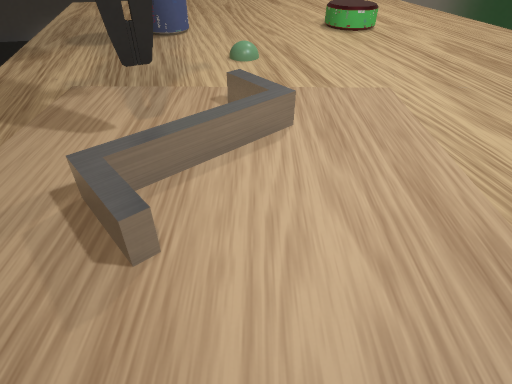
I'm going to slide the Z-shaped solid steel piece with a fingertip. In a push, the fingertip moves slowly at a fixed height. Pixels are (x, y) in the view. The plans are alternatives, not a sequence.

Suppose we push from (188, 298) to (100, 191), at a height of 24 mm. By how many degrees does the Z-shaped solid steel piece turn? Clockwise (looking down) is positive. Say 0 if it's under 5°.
12

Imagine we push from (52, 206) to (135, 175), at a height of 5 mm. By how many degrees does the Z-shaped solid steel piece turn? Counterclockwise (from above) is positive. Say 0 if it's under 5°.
0
